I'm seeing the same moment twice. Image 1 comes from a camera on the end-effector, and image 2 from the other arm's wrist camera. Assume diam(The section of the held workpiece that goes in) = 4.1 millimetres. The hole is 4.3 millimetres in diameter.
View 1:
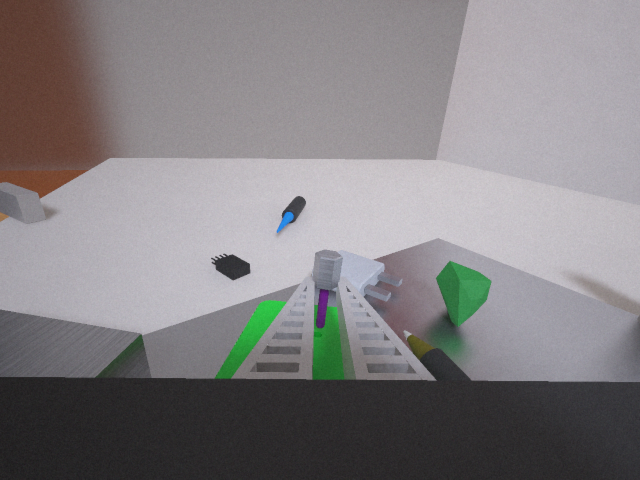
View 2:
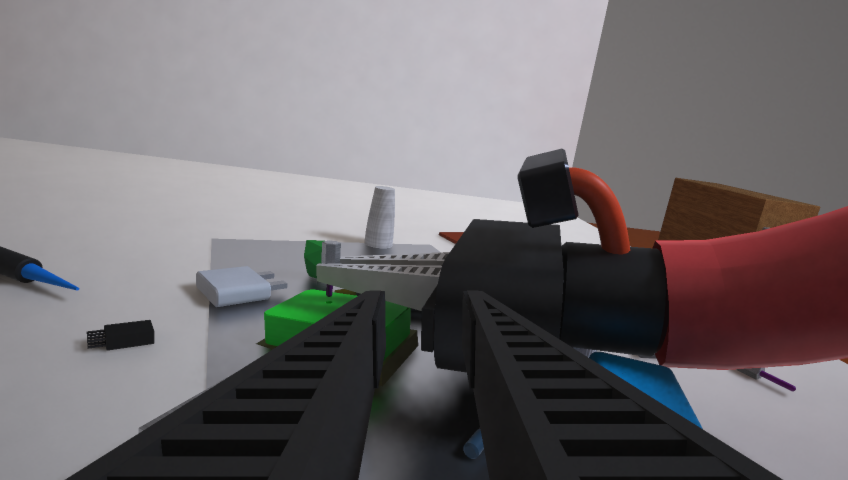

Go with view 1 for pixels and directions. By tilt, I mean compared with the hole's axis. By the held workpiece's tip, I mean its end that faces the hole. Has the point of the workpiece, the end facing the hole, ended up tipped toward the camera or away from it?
Away from it
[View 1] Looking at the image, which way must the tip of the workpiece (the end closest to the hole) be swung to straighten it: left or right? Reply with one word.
right
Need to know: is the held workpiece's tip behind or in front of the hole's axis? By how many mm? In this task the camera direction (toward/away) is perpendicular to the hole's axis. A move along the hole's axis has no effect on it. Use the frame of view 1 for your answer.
0 mm
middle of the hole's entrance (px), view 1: (317, 334)
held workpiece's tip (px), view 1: (319, 327)
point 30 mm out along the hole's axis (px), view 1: (322, 271)
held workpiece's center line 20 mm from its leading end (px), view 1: (324, 287)
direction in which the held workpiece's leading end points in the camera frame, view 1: [-0.11, 0.94, 0.32]
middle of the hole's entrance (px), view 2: (329, 302)
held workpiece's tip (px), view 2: (329, 296)
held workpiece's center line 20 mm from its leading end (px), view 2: (330, 266)
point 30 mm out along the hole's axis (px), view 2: (328, 255)
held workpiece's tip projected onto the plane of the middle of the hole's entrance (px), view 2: (329, 301)
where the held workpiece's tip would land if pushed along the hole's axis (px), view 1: (319, 334)
